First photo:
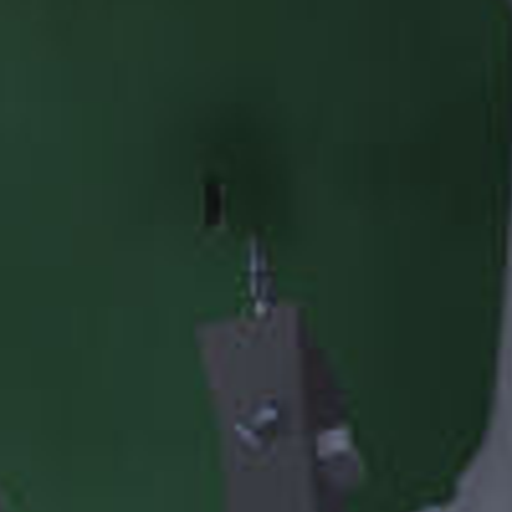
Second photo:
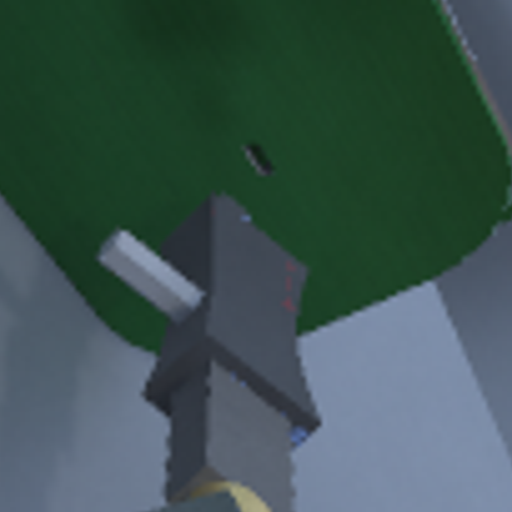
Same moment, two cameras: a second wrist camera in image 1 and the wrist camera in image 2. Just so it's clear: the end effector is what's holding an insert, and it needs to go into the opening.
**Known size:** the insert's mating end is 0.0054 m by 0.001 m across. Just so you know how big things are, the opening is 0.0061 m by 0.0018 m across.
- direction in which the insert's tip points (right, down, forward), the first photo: [-0.05, -0.81, 0.59]
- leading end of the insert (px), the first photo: [260, 248]
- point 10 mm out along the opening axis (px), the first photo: [218, 245]
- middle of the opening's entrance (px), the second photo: [259, 159]
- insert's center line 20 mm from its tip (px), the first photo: [276, 391]
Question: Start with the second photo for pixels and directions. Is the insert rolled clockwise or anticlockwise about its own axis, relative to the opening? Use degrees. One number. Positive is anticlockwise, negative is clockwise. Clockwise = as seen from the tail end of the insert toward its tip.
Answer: 21
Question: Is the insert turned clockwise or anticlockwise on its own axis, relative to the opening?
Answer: anticlockwise
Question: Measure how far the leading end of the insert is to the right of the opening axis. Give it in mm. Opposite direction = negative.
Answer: -4.7
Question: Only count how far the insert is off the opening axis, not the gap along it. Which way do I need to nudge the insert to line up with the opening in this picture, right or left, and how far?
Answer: Right, 4.7 mm
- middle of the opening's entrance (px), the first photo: [213, 204]
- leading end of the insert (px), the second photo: [234, 204]
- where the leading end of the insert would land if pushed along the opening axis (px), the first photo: [254, 215]
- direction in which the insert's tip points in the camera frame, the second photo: [0.11, -0.34, 0.93]
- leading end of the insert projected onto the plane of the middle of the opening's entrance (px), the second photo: [225, 165]
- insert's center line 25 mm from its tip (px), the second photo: [232, 291]
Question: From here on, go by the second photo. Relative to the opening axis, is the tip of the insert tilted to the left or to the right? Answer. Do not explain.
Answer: right
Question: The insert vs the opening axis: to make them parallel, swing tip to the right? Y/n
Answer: no
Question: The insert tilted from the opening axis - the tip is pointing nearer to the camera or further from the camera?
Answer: further
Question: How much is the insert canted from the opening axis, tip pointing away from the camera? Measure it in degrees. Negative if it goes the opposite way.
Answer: 17
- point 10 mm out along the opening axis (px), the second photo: [271, 205]
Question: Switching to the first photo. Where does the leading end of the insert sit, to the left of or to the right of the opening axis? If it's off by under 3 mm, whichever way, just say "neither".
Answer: right
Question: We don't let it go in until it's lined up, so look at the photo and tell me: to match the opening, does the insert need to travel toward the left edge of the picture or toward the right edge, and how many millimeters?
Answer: Toward the left edge, 4.3 mm
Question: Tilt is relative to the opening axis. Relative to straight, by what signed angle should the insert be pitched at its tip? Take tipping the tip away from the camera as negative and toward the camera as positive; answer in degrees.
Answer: -18°
